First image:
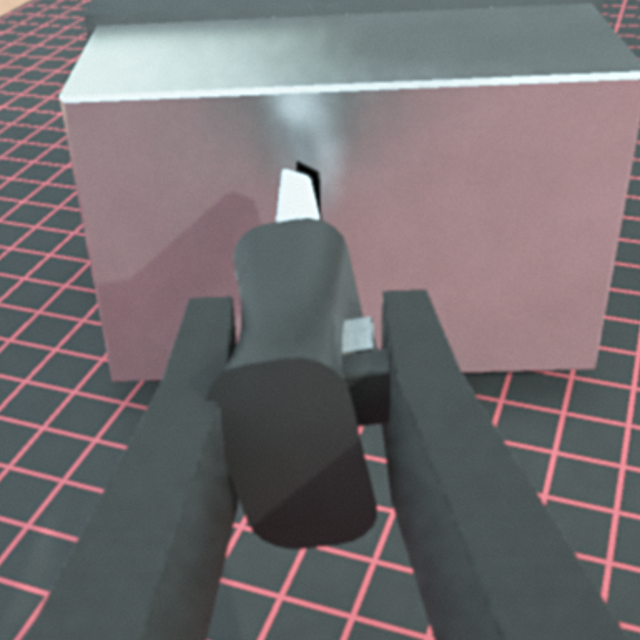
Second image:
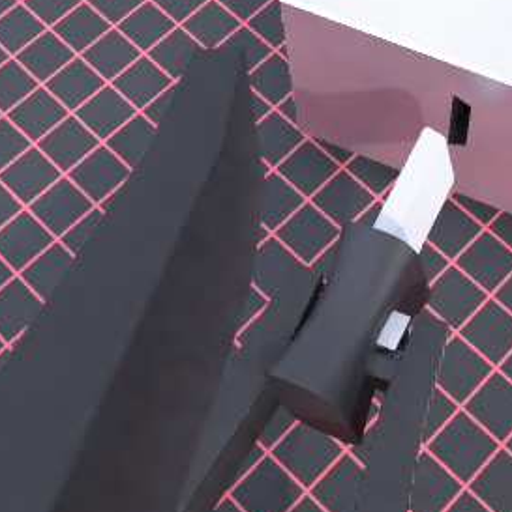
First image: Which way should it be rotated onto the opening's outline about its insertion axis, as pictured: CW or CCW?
CW
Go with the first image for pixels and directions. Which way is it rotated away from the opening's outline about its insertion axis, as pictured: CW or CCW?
CCW
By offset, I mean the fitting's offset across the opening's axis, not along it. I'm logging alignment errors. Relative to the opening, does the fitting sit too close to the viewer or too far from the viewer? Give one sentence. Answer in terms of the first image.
It sits too close to the viewer.
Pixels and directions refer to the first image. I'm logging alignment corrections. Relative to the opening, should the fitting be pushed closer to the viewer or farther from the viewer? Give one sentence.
It should be pushed farther from the viewer.
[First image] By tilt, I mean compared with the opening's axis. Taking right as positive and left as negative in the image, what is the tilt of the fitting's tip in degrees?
2°
